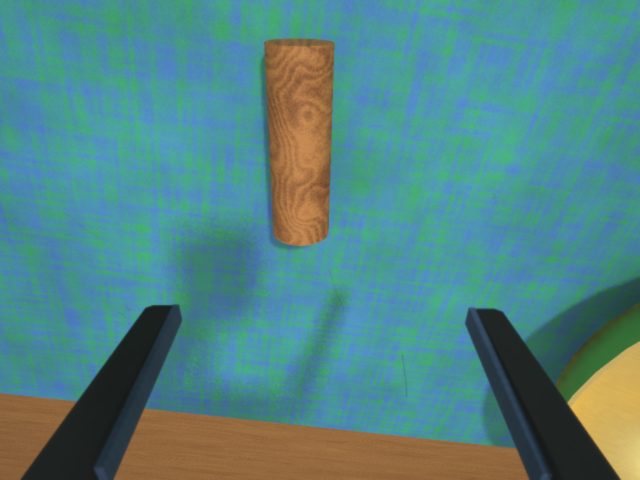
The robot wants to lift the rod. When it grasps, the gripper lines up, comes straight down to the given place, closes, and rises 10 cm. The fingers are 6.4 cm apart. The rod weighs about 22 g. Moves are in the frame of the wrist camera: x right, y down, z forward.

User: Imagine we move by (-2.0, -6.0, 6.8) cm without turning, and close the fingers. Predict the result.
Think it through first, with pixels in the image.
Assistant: Open fingertips: (186, 125) and (352, 126)
Their height above the table: 1.3 cm
Way in: clear.
The fingers overlap it by 1.2 cm from their tips.
Width at the pads: 2.4 cm
Once gripped, the pads press on it about 5° from head-on.
Weight: about 22 g
Center of mass: (300, 147), 0.9 cm horizontally from the middle of where it's gripped
The pads can hold that.
Answer: It's held firmly, and lifts cleanly.

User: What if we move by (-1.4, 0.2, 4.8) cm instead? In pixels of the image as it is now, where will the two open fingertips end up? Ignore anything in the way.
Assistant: (185, 293) and (374, 295)

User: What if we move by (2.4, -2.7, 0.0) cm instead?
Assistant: (287, 191) and (573, 194)

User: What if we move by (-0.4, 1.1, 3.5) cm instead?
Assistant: (204, 329) and (412, 331)

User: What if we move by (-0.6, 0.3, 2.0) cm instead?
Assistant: (183, 311) and (419, 313)

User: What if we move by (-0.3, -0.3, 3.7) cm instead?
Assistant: (210, 280) and (414, 282)

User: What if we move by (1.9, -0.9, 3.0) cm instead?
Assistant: (277, 264) and (494, 266)

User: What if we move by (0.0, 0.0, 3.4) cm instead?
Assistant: (217, 293) and (427, 295)
